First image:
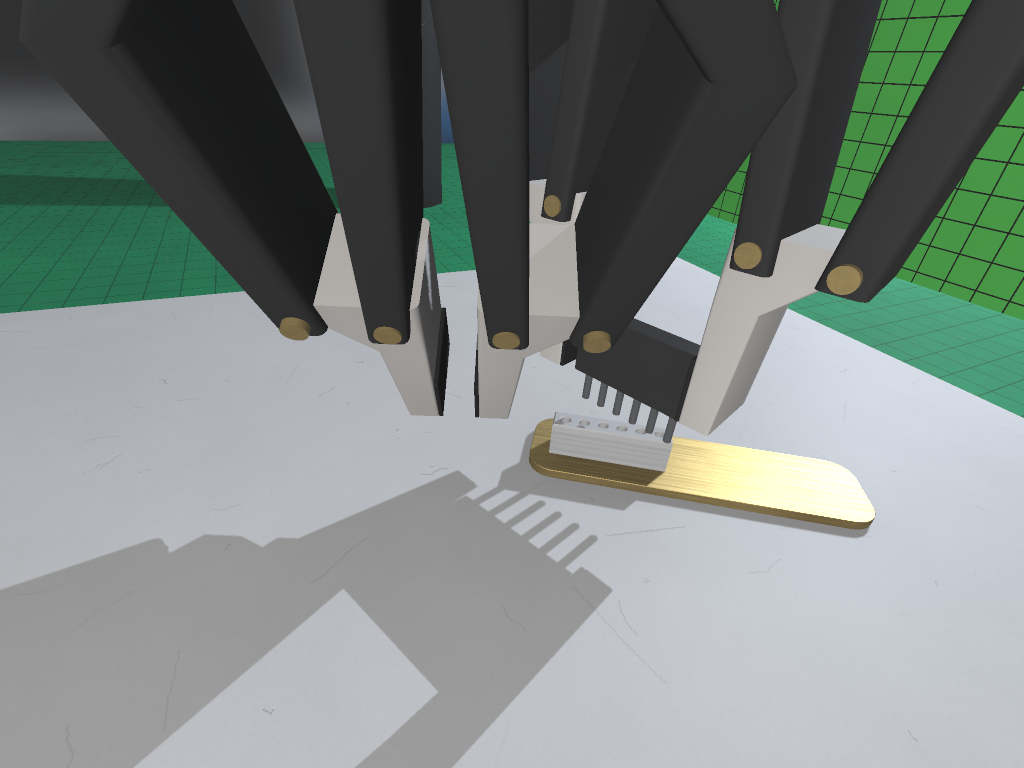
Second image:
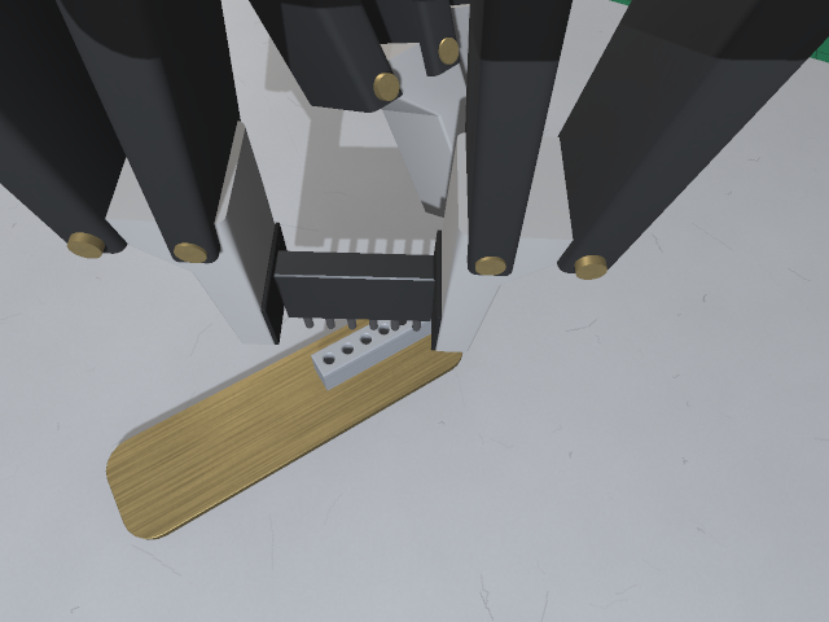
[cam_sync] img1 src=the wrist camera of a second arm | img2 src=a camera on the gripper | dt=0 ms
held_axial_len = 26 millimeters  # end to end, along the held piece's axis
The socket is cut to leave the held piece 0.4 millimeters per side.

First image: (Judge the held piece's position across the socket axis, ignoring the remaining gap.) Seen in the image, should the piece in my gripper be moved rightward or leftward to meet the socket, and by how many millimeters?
Leftward, 2.6 mm

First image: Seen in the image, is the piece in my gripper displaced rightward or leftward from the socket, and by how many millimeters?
Rightward, 2.6 mm

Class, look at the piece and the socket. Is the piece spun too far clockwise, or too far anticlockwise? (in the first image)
clockwise

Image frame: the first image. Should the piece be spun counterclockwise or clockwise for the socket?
Counterclockwise

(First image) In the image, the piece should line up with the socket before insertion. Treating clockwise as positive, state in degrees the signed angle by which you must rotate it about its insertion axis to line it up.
-33°

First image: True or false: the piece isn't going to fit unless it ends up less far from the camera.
False
